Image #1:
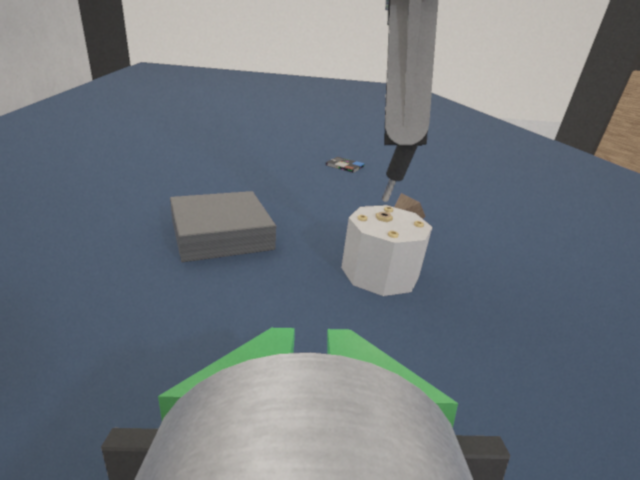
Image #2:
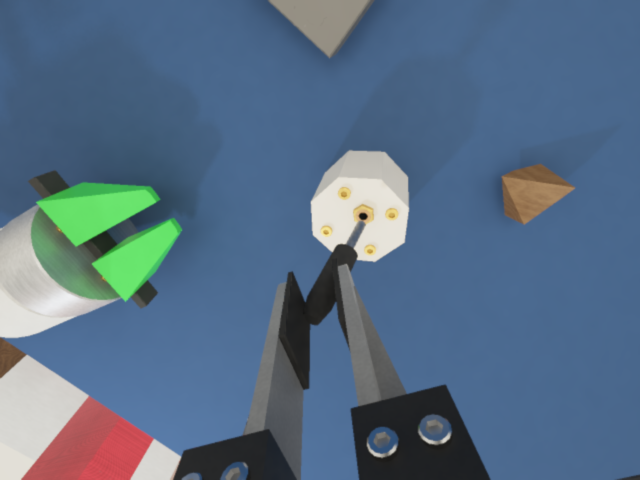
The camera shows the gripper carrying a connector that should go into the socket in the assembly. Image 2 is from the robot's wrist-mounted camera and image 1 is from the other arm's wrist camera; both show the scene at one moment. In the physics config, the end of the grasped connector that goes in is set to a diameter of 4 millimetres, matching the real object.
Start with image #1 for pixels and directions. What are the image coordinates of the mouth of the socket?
(384, 214)
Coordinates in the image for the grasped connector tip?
(384, 199)
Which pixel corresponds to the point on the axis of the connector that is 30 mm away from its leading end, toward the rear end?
(402, 157)
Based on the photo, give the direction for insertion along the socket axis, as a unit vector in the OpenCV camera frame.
[-0.10, 0.87, 0.49]
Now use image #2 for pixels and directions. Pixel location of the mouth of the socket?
(363, 216)
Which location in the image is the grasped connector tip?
(362, 223)
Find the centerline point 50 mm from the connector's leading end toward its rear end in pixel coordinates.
(311, 318)
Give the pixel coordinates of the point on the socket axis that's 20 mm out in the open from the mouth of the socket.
(358, 240)
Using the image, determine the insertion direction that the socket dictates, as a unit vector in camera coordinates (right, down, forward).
[0.20, -0.56, 0.81]
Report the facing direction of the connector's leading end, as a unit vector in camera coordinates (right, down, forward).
[0.42, -0.69, 0.59]
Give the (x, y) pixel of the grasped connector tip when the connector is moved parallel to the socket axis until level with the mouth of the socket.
(363, 213)
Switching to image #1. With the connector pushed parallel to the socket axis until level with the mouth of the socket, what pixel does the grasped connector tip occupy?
(381, 213)
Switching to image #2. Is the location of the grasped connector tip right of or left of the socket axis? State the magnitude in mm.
0.0 mm
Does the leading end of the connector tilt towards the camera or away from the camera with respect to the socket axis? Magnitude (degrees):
Towards, 15 degrees
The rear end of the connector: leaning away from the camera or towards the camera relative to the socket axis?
Away
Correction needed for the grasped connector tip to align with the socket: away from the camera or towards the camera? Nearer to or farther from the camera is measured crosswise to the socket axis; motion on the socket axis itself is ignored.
Away
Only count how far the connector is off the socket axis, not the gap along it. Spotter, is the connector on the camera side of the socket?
Yes
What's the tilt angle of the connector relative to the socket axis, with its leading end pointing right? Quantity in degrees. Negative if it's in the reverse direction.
13
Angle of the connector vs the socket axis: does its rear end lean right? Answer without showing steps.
No
